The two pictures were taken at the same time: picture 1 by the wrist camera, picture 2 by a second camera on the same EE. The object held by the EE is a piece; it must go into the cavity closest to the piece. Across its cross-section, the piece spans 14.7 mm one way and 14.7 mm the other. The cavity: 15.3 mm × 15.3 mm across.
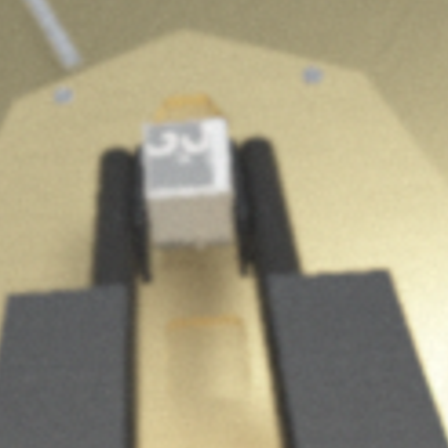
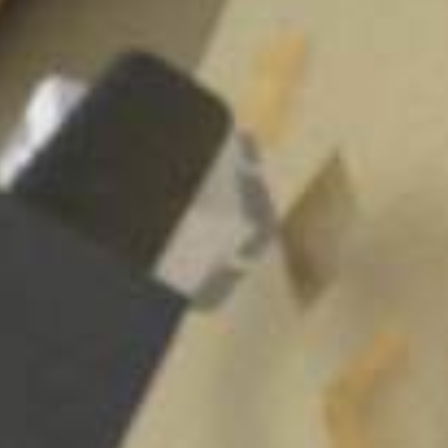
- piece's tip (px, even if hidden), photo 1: [190, 215]
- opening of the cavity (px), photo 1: [197, 233]
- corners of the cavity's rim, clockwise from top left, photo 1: [158, 203], [231, 197], [238, 264], [162, 269]
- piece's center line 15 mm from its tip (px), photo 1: [188, 179]
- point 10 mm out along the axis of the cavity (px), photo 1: [196, 212]
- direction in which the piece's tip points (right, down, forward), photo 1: [0.09, 0.49, 0.87]
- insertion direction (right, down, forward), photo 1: [0.09, 0.49, 0.87]
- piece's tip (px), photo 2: [239, 224]
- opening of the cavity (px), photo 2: [319, 232]
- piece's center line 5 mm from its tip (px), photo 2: [198, 215]
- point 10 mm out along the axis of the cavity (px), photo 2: [244, 214]
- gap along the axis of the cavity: 10.2 mm
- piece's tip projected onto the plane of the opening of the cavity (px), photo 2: [315, 241]
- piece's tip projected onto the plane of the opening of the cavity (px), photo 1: [192, 236]

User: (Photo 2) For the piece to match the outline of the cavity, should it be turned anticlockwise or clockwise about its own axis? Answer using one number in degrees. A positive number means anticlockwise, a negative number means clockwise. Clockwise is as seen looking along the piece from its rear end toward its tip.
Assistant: 0.0

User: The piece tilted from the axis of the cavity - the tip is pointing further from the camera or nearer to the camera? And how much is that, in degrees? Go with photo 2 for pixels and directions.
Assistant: 0.0 degrees

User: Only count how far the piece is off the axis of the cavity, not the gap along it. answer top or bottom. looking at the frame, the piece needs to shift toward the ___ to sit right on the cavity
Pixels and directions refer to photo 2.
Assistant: top

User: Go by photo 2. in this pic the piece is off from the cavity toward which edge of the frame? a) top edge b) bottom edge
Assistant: b

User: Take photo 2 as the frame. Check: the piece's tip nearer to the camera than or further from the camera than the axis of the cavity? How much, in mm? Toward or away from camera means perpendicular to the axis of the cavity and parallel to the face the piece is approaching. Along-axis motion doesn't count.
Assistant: 0.3 mm further
